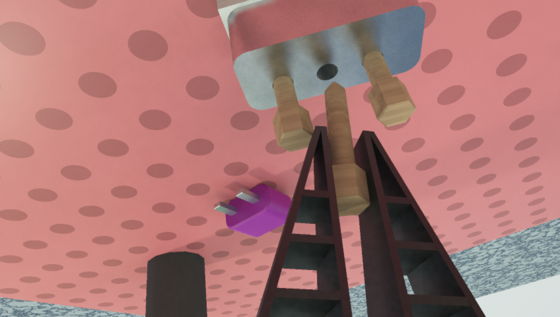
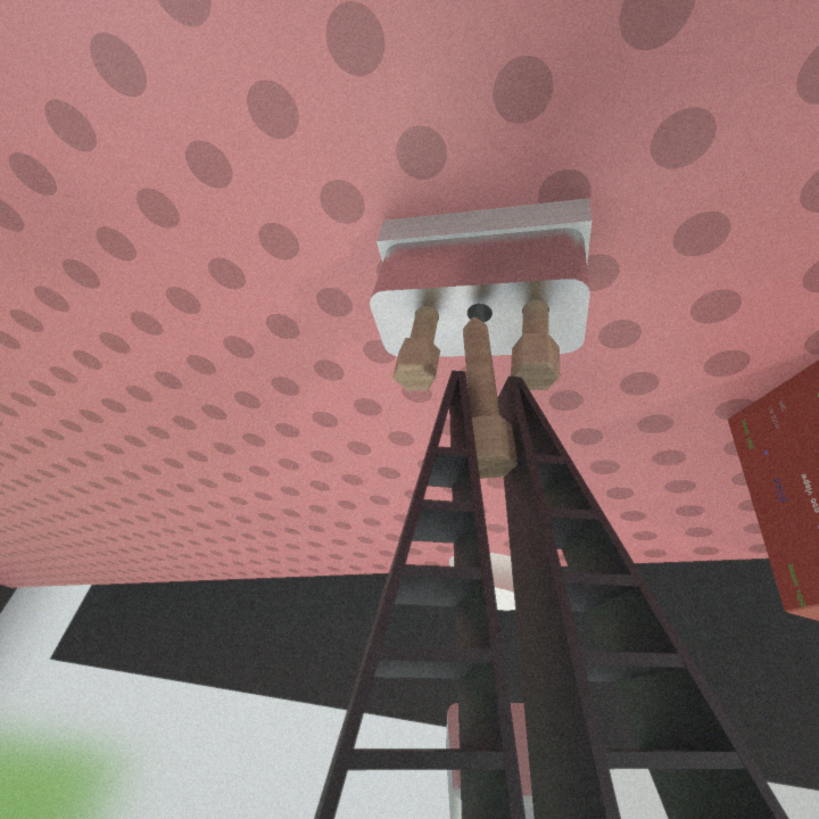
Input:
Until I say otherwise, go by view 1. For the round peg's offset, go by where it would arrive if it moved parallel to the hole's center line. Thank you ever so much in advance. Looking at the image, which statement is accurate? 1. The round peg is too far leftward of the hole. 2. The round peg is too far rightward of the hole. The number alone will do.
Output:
2
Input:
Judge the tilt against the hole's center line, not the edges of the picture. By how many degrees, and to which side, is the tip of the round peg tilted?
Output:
9° to the right
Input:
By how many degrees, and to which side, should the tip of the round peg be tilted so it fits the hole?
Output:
9° to the left
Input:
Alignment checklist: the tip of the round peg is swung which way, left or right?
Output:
right
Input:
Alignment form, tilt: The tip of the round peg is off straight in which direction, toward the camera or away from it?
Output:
The tip is off straight by 4° away from the camera.
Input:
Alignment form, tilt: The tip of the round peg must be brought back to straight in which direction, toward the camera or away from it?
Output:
The tip must be brought back 4° toward the camera.
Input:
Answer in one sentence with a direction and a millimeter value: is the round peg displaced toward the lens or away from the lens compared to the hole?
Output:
It is displaced 1.9 mm away from the lens.
